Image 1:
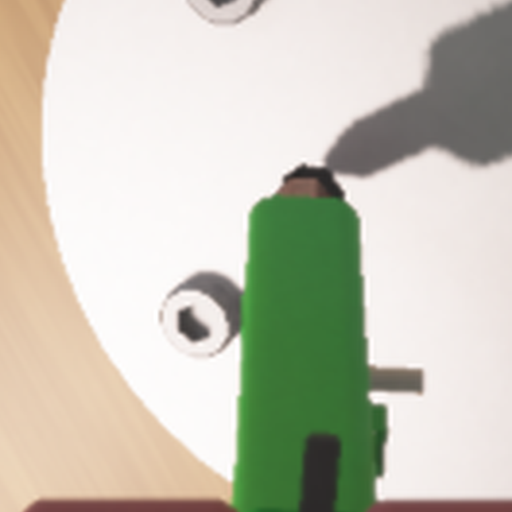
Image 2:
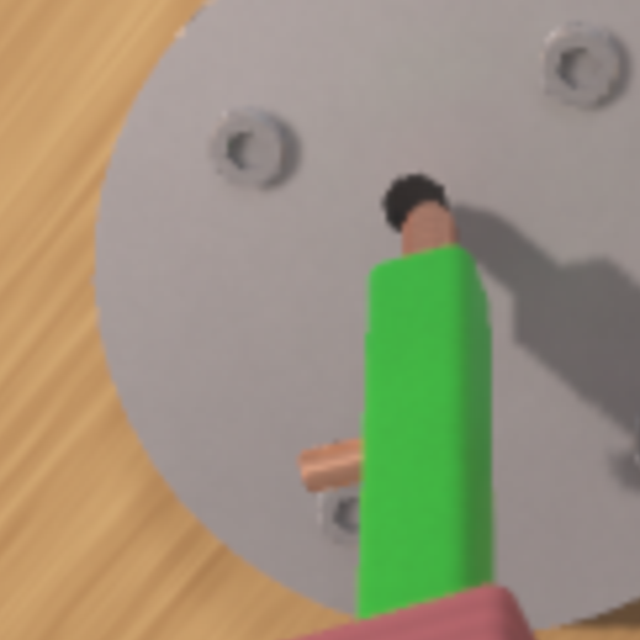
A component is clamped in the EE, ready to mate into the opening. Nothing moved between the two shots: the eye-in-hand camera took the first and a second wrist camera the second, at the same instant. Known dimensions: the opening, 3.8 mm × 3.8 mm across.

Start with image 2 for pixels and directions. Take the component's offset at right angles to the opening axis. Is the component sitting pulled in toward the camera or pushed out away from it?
Pulled in toward the camera, 1 mm.
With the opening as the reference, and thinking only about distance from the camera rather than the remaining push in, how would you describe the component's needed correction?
Further from the camera
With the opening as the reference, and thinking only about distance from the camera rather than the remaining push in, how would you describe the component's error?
Closer to the camera than the target
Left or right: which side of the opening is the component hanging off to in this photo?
right
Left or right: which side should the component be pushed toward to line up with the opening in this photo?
left
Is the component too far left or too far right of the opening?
right
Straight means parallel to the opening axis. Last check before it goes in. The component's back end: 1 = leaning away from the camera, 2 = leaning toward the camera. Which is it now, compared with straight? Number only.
1
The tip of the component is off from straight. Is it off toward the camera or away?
toward
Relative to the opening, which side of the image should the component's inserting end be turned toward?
Right
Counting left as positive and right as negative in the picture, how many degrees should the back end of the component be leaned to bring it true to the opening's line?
9°
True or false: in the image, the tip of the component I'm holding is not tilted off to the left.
False
